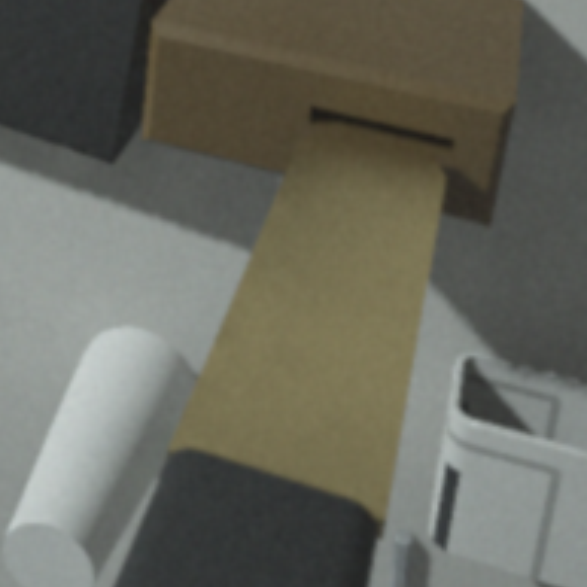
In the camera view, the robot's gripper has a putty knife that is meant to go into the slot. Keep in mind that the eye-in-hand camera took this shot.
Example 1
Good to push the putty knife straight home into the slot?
Yes. It's lined up and straight, so guide it straight in.

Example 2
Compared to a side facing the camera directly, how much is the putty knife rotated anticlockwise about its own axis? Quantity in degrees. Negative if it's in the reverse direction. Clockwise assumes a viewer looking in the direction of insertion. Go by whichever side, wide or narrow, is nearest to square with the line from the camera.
6

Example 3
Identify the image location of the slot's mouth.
[380, 131]

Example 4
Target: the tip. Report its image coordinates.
[377, 140]

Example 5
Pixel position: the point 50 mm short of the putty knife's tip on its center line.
[316, 347]

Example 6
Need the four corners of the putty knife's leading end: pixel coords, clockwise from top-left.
[328, 125], [429, 149], [427, 156], [327, 132]

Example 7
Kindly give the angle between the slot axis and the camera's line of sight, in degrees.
29 degrees

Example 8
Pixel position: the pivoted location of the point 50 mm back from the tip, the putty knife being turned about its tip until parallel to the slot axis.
[316, 348]

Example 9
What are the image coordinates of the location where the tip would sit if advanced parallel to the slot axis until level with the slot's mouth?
[380, 131]
